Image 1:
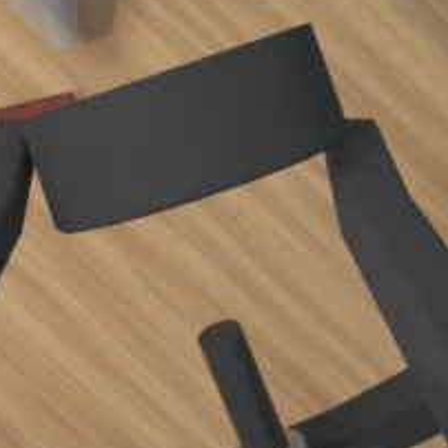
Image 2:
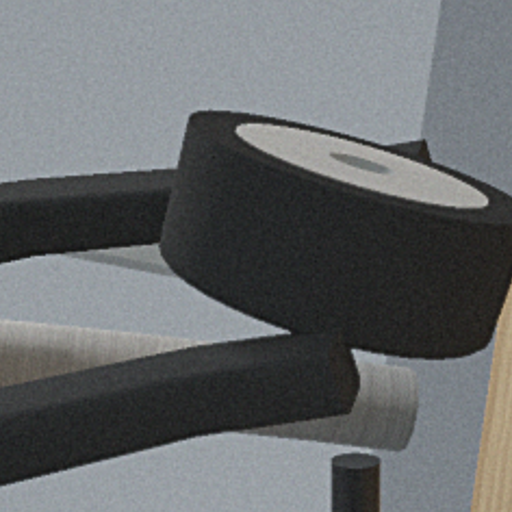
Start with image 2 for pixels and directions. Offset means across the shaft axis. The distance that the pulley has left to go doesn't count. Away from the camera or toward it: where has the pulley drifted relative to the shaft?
Toward it
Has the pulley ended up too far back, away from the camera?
No
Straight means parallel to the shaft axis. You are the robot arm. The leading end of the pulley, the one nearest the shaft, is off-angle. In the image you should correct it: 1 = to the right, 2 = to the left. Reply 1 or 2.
1
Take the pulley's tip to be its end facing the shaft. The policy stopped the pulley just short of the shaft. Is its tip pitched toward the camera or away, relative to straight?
Its tip is pitched away from the camera.
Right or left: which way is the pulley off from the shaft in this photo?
It's off to the left.
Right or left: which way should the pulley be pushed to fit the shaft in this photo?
It should be pushed to the right.
